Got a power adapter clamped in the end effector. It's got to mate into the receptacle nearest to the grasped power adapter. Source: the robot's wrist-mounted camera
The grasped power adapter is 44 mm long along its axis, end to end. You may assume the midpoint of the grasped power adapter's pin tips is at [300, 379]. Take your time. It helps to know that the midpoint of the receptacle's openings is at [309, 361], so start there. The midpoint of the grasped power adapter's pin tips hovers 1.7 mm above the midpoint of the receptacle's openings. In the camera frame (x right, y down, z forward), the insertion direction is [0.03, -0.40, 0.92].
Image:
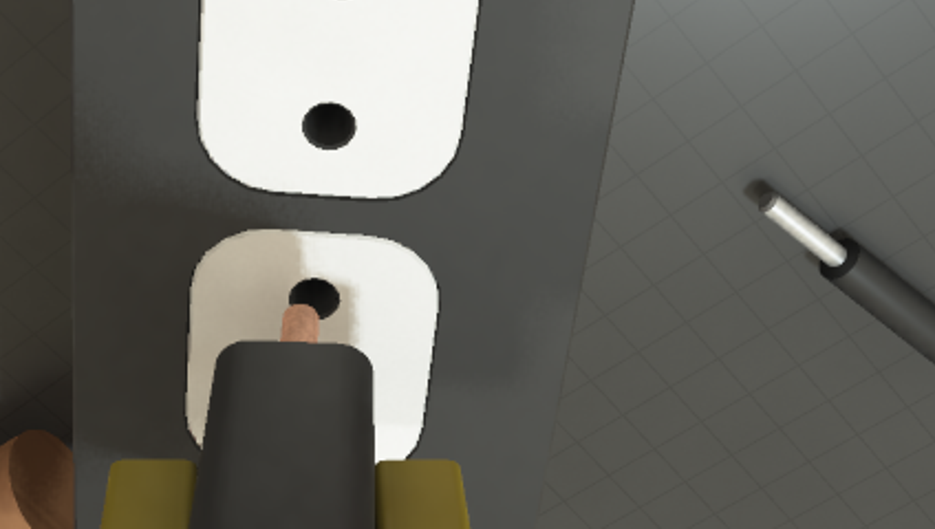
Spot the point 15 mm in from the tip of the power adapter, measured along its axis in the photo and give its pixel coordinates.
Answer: [294, 467]
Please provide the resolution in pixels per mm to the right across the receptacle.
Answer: 8.0
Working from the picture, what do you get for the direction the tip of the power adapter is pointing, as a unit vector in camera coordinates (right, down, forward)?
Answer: [0.06, -0.40, 0.92]
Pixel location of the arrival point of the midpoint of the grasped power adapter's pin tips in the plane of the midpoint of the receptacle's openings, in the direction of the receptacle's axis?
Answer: [300, 370]
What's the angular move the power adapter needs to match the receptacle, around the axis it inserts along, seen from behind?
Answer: 3 degrees clockwise
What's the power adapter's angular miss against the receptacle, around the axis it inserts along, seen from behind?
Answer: 3 degrees counterclockwise
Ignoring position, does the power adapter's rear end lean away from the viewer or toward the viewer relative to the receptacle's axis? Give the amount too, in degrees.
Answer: 0°
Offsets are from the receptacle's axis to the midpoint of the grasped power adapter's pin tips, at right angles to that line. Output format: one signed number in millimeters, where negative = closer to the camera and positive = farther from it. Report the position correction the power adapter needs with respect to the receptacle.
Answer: -1.3
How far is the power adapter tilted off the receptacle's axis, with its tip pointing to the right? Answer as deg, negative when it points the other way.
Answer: 2
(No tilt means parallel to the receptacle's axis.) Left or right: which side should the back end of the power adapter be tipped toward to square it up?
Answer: Right
